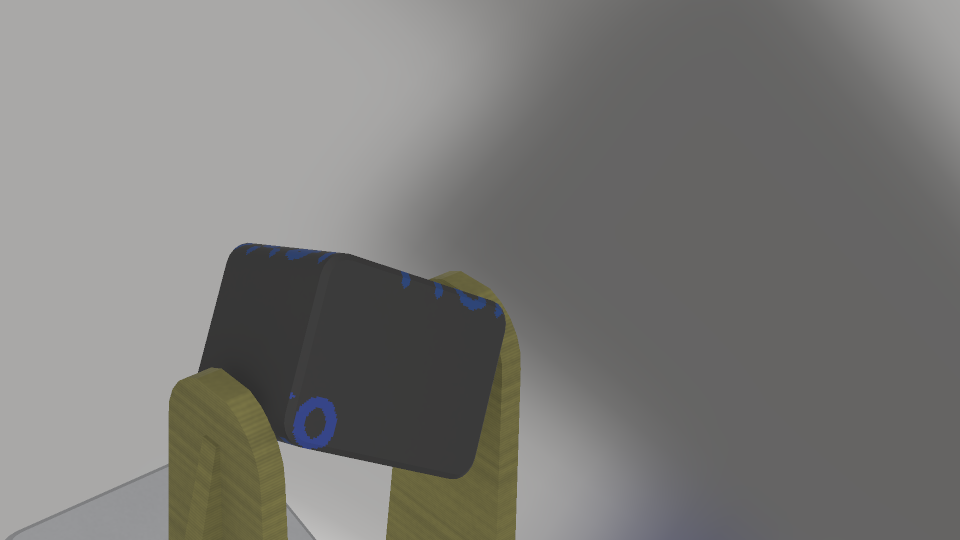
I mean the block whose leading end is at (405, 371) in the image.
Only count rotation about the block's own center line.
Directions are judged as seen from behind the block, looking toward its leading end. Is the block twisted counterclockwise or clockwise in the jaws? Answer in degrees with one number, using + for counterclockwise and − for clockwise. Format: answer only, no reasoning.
32
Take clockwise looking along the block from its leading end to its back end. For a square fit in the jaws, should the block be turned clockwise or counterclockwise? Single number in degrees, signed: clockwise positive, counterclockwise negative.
-32
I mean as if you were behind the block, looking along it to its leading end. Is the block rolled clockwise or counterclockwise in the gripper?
Counterclockwise
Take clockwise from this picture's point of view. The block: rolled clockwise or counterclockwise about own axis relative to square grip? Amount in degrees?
32 degrees clockwise
